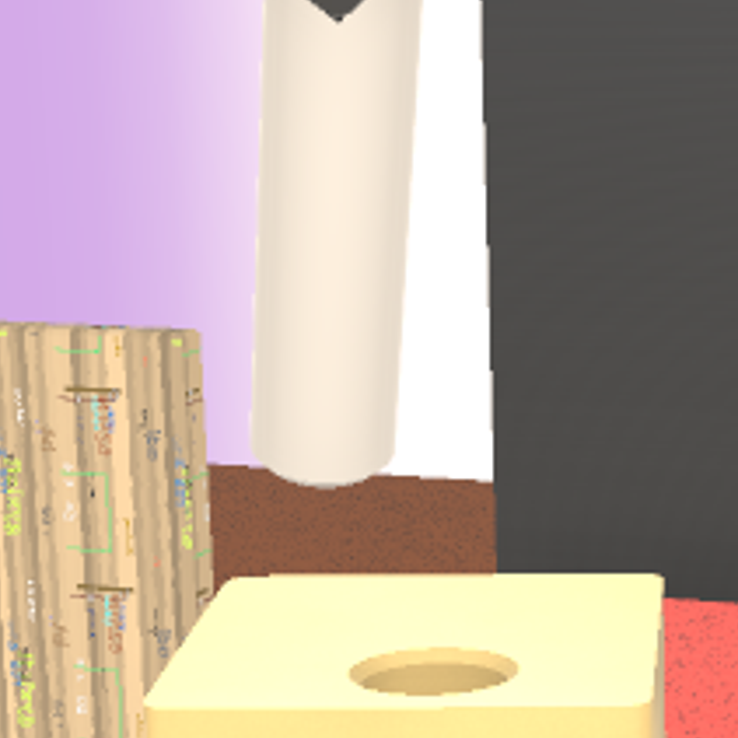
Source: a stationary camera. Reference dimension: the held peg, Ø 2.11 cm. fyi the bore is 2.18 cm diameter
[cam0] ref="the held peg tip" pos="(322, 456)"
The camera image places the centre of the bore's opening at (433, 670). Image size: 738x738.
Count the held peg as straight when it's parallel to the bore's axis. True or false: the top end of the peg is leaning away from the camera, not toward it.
False

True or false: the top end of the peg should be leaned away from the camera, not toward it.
True

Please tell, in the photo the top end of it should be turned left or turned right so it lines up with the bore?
left

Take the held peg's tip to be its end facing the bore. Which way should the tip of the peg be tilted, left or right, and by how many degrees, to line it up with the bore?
Right, 5 degrees

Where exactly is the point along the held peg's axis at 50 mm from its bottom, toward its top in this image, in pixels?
(336, 145)

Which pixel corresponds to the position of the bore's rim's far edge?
(431, 651)

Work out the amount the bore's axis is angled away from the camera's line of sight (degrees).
74 degrees

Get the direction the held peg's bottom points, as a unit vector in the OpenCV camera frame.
[-0.09, 0.84, 0.53]

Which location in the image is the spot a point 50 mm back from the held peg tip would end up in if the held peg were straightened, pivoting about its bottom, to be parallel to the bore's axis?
(307, 111)

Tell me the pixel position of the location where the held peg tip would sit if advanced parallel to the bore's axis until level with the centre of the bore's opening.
(331, 670)
